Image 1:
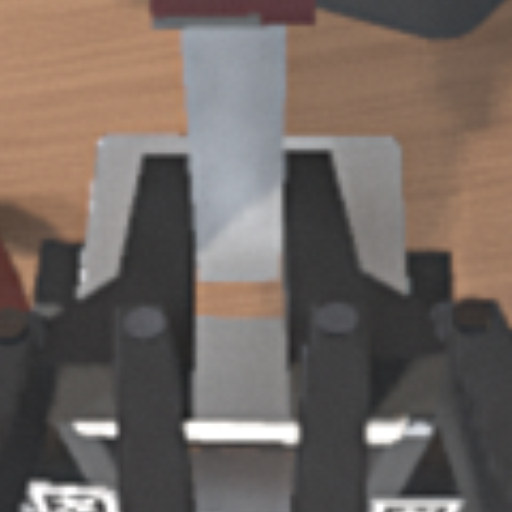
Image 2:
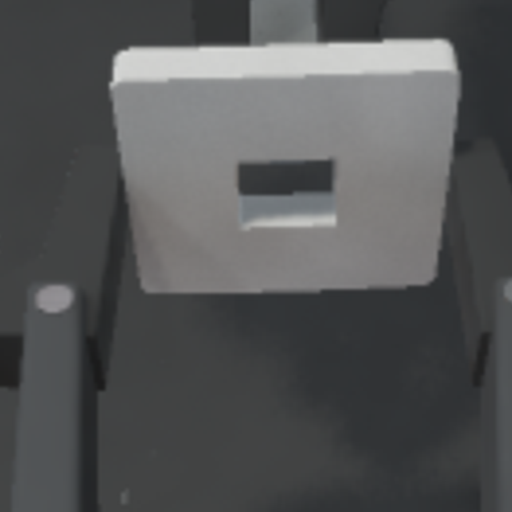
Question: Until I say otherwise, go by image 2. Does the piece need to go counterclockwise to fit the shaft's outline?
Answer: No
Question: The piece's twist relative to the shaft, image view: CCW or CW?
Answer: CCW
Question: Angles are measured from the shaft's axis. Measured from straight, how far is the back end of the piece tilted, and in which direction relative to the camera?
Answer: 5°, away from the camera
